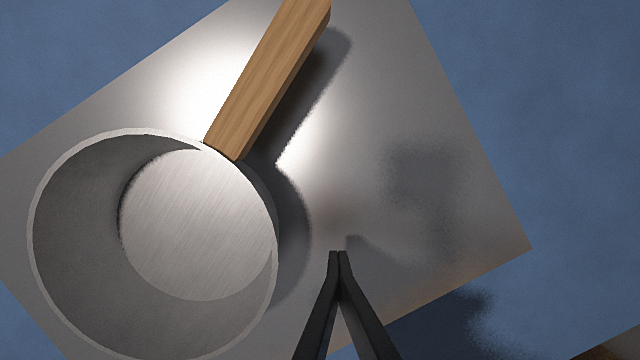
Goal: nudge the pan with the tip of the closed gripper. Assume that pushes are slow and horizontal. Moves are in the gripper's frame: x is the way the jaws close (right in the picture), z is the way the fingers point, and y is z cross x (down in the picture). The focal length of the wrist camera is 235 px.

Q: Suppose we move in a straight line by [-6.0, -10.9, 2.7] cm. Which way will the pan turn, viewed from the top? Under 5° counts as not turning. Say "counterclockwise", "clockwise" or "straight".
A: counterclockwise

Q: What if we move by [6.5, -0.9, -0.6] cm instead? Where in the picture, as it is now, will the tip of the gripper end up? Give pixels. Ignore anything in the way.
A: [446, 262]

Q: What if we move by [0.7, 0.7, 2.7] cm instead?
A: [344, 247]

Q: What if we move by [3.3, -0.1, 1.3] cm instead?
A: [383, 252]
